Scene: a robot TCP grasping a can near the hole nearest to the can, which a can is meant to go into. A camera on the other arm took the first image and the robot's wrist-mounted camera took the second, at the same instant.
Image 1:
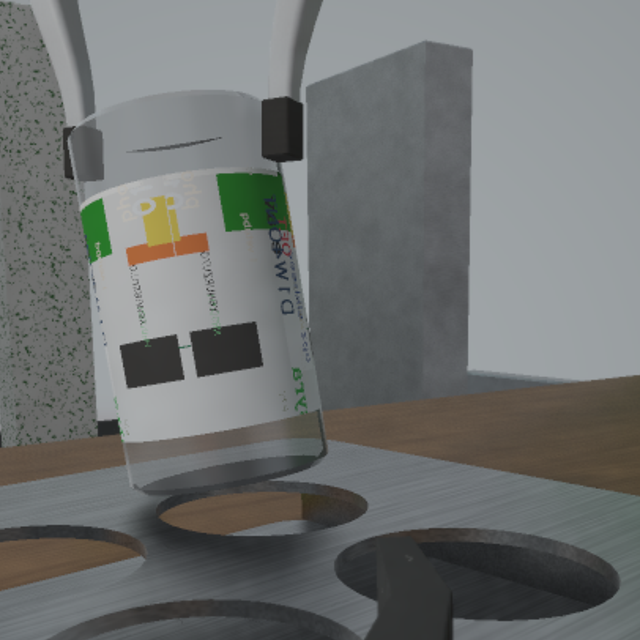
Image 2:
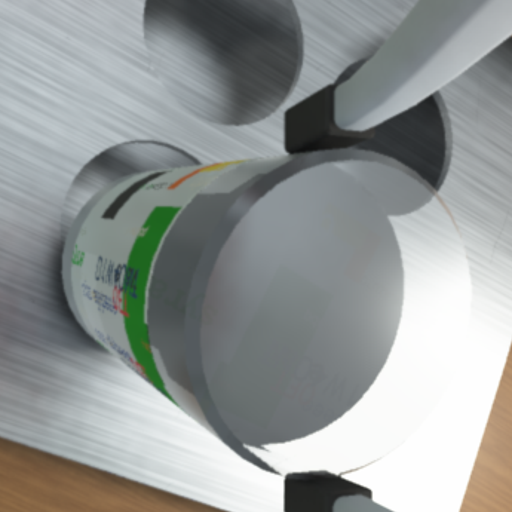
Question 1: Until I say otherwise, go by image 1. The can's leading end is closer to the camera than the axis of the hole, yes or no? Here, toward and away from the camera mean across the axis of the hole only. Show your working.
Image 1: leading end at [230, 474], hole at [262, 505]
Image 2: leading end at [152, 266], hole at [151, 233]
Let g be the gap along the axis, d the offset away from image 1's camera, and s the offset to the right in image 1
s ≈ -9.1 mm
In image 1 it looks 9.5 mm out along the axis: 0.97 g + 0.25 d = 9.5
In image 2 it looks -3.3 mm out along the axis: 0.35 g - 0.92 d - 0.16 s = -3.3
Solving: g = 7.7 mm, d = 8.1 mm
So: no
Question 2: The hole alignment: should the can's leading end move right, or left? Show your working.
Leading end at [230, 474], hole at [262, 505]
Gap along the axis ≈ 7.8 mm
Pushed straight in, it lands at [231, 499]
Its miss has a component of 30.4 px left
Scale that way ≈ 3.36 px/mm
Offset = 30.4 / 3.36 = 9.0 mm
So: right
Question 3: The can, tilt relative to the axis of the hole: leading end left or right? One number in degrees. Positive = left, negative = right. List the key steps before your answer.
Leading end at [230, 474]
50 mm back along its center line: [202, 308]
If it were straight, that would be at [225, 306]
The difference has a component of 24.1 px left
At about 3.41 px/mm, that's 24.1 / 3.41 = 7.1 mm
Its back end leans asin(7.1 / 50) = 8° that way, so its leading end points right
So: -8
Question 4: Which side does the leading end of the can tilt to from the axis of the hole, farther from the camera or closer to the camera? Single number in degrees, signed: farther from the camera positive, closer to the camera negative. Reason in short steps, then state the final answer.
If it were straight, the can would be seen about 77° from end-on
It's seen about 82° from end-on
Its back end leans 82 - 77 = 5° farther from the camera, so its leading end points closer to the camera
So: -5
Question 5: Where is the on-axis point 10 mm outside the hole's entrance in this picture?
[261, 471]
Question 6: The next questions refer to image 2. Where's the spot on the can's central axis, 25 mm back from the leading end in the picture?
[180, 275]
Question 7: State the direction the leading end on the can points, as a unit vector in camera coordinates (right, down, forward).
[-0.34, -0.18, 0.92]
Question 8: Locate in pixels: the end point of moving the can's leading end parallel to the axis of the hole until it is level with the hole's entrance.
[144, 268]
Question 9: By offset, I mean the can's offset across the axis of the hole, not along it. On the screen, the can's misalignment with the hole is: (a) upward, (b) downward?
(b) downward
